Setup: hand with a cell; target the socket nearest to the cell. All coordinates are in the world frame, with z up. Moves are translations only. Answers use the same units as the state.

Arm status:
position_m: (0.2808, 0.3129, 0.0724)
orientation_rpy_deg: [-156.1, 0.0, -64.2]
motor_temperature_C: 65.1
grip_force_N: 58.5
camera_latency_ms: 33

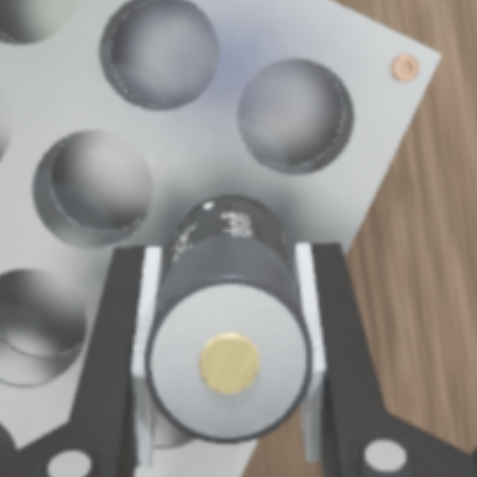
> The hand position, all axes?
(0.2808, 0.3129, 0.0724)
